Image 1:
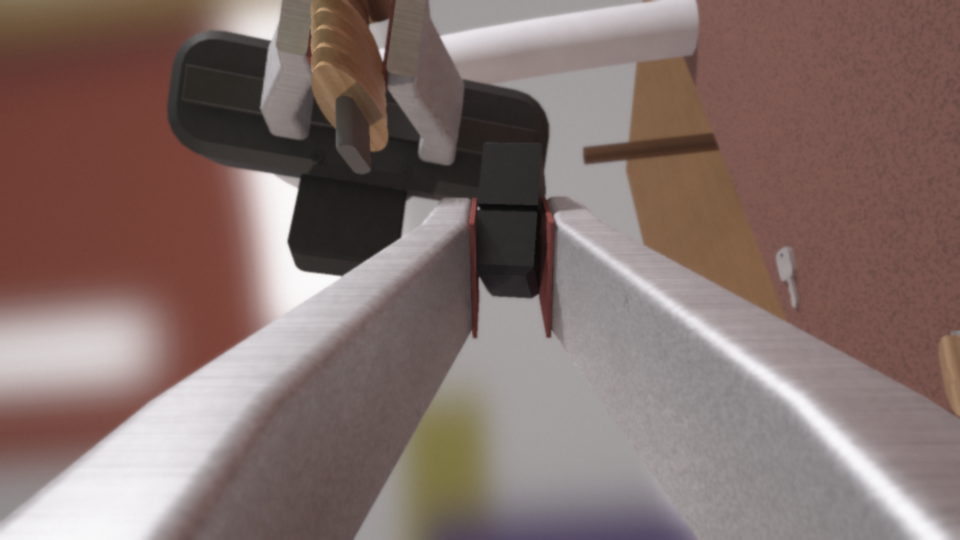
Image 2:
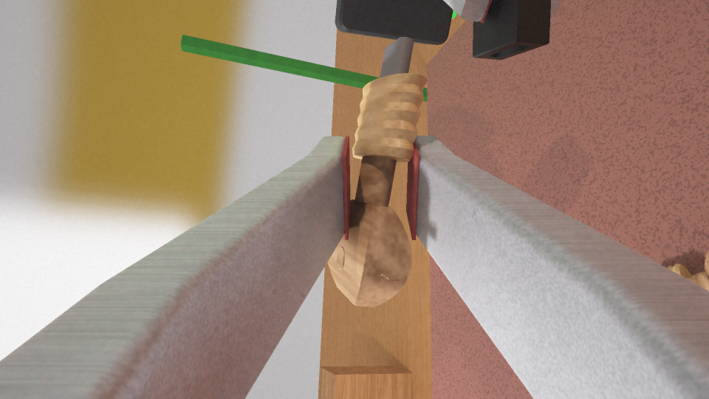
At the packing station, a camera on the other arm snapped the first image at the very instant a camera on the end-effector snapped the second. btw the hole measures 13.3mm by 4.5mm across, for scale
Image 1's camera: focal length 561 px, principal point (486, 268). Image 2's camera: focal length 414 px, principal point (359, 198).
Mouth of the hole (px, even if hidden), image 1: (517, 166)
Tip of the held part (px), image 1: (354, 160)
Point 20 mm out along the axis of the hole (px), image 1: (524, 76)
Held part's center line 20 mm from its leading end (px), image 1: (351, 76)
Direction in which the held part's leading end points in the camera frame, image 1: [0.10, 0.95, -0.31]
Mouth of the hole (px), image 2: (508, 51)
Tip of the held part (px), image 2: (399, 44)
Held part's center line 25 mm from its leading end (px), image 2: (381, 142)
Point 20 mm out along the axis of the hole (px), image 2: (506, 124)
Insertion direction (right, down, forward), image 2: [-0.01, -0.99, -0.10]
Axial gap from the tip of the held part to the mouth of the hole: 0.06 cm
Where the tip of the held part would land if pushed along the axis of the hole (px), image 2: (399, 42)
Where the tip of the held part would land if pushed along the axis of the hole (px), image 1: (354, 162)
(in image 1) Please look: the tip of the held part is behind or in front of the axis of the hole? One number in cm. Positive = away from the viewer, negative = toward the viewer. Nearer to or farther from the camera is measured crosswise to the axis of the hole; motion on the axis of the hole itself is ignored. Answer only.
0.89
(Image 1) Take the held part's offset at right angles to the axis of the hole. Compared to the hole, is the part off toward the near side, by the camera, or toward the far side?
Toward the far side, 8.9 mm.
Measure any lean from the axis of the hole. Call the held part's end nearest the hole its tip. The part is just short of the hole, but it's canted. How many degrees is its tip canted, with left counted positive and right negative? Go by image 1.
-10°
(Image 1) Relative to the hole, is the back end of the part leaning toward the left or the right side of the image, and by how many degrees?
Toward the left side, 10 degrees
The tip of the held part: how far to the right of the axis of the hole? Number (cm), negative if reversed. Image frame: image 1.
-3.17
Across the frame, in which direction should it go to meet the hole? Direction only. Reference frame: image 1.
right
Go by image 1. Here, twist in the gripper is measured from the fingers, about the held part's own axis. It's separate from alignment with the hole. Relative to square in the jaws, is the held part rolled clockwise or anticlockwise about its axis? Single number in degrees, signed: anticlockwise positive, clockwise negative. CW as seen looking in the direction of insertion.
-20
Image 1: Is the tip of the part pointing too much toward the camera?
Yes
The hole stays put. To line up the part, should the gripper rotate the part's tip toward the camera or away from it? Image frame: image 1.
Rotate the tip 4° away from the camera.
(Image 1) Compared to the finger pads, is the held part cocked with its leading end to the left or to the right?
Right
